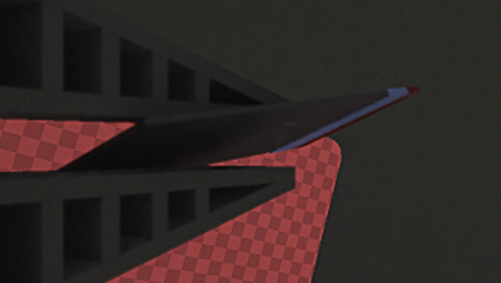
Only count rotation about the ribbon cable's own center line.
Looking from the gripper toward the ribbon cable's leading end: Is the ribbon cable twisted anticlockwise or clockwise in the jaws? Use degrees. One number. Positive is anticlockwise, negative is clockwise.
20
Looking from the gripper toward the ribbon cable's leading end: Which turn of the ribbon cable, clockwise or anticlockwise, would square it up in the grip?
Clockwise
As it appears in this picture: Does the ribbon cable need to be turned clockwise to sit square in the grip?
Yes
